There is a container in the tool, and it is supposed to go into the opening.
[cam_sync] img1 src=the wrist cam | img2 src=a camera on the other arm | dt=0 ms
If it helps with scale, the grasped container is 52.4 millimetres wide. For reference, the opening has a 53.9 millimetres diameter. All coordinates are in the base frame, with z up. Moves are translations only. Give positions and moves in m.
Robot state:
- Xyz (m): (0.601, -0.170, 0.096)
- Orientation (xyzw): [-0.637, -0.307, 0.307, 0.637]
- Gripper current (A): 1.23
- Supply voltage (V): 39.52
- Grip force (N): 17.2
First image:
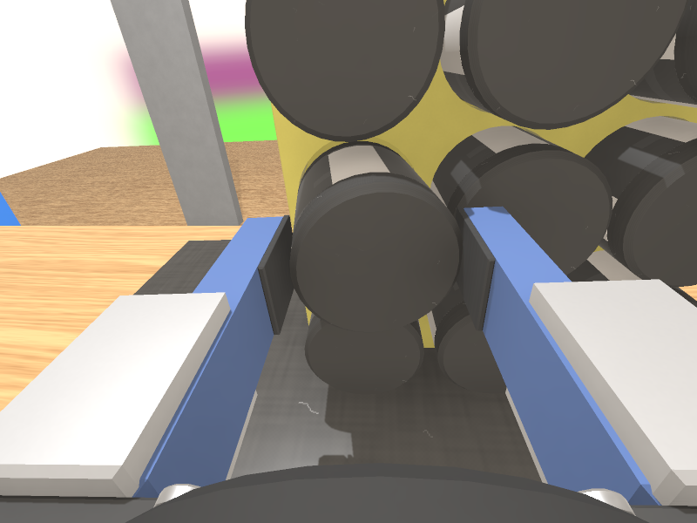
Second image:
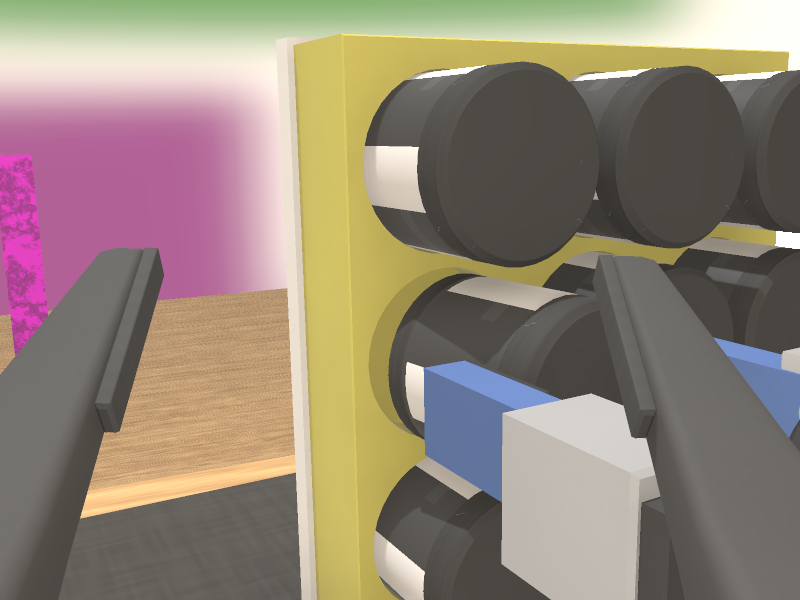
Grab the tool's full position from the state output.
(0.601, -0.170, 0.096)
